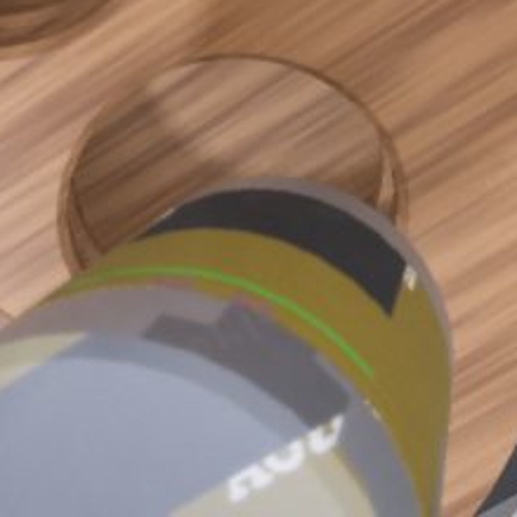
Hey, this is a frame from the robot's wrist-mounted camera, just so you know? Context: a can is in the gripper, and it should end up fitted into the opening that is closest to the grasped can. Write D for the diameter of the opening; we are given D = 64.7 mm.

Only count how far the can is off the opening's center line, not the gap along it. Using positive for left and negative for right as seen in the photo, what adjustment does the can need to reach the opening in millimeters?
+5 mm
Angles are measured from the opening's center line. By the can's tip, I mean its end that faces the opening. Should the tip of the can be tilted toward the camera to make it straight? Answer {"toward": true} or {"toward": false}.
{"toward": true}
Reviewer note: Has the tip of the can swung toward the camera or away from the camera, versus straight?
The tip has swung 20° away from the camera.
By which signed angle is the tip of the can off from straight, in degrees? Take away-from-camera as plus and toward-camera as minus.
+20°
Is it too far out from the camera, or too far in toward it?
Too far out from the camera, 12 mm.
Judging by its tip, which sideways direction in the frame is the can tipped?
Right
